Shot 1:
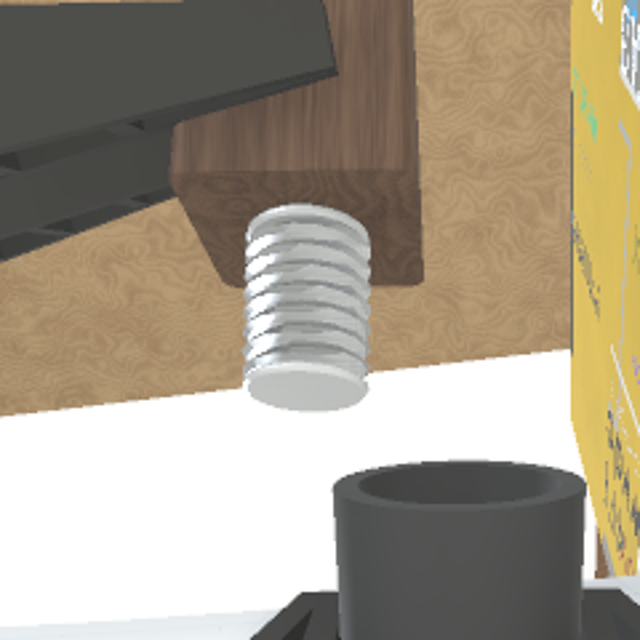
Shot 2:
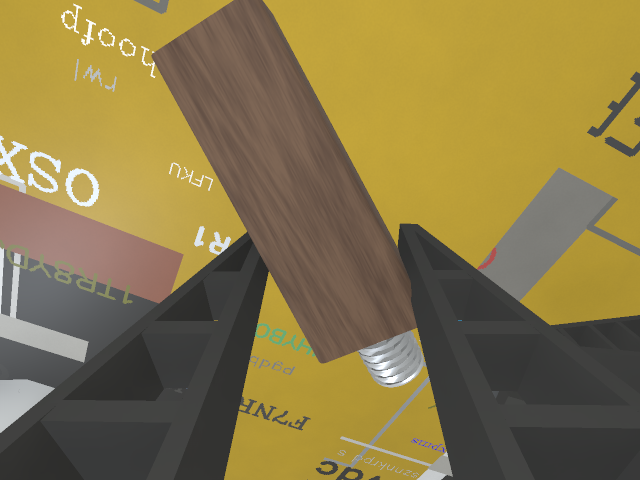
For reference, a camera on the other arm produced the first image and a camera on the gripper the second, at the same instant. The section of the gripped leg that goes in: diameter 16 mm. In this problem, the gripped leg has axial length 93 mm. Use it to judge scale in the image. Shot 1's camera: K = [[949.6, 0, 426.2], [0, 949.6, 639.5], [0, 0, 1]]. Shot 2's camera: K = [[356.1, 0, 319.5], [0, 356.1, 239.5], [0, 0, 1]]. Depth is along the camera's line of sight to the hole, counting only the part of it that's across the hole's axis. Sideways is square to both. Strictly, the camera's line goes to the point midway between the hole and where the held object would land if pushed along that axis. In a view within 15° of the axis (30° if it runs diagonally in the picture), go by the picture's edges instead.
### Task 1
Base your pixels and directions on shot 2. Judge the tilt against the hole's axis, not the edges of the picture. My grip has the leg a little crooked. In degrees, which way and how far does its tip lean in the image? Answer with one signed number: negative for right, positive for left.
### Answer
-24°
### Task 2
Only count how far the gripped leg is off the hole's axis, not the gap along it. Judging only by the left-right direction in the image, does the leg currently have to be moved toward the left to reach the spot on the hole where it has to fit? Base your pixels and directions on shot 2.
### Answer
No
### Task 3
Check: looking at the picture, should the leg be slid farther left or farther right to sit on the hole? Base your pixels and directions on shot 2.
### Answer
Farther right
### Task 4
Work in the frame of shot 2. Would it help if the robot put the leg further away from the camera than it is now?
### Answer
Yes
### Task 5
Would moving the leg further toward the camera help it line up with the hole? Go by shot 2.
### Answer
No
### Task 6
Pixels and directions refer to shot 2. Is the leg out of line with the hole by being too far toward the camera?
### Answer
Yes
